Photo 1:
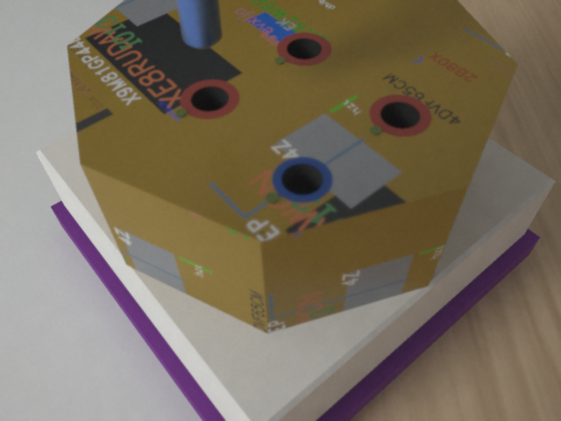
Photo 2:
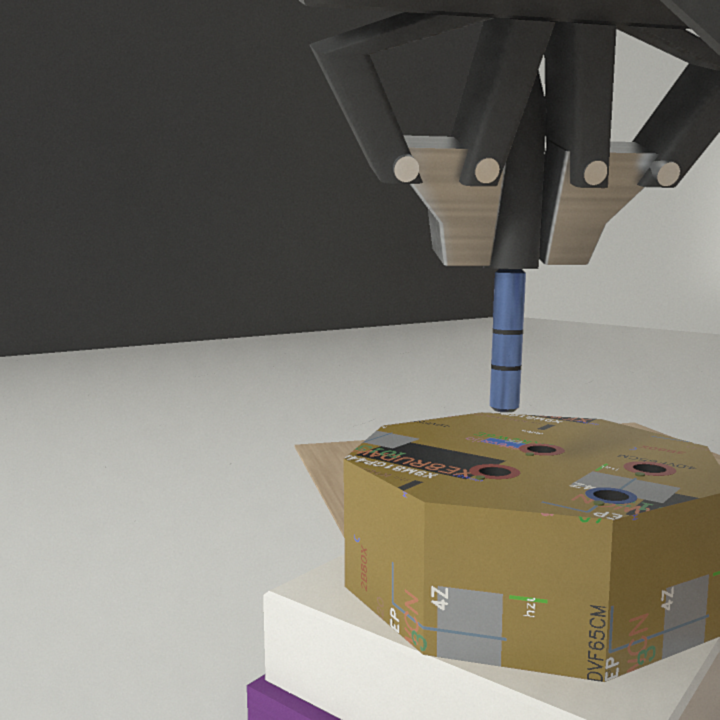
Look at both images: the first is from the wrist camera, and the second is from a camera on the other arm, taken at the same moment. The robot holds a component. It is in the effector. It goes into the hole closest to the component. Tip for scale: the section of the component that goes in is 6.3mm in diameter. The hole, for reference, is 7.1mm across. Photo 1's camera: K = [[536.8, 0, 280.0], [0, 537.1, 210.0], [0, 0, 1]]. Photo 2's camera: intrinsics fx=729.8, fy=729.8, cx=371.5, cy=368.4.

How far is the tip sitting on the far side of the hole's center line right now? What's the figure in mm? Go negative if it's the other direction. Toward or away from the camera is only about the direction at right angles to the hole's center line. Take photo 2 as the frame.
-2.0
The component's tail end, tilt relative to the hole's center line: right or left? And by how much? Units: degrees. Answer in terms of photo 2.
1° right
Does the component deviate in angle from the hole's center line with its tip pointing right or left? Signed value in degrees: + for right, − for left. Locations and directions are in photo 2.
-1
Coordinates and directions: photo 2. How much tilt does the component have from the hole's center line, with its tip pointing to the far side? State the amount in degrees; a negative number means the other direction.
0
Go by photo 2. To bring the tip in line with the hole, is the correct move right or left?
Left
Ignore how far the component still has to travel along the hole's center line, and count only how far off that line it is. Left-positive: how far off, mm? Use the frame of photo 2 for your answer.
-1.7 mm
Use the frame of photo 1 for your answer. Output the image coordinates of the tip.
(203, 40)
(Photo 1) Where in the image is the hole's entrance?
(210, 98)
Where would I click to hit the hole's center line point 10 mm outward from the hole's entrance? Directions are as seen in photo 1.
(202, 53)
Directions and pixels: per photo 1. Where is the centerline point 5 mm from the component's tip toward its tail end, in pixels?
(199, 12)
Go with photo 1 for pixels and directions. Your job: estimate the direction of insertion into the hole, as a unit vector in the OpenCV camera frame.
[0.02, 0.61, 0.79]
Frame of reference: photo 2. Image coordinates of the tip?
(504, 410)
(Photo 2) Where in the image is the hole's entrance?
(494, 471)
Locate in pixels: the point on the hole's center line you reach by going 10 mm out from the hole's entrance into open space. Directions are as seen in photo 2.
(495, 427)
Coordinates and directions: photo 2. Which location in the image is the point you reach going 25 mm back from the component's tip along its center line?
(509, 292)
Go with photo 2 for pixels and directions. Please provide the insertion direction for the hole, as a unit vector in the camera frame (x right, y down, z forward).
[0.00, 0.99, 0.16]
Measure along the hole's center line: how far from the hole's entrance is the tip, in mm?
14.2 mm
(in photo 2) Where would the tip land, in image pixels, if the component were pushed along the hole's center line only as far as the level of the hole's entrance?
(502, 474)
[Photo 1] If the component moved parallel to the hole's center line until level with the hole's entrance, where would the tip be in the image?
(213, 108)
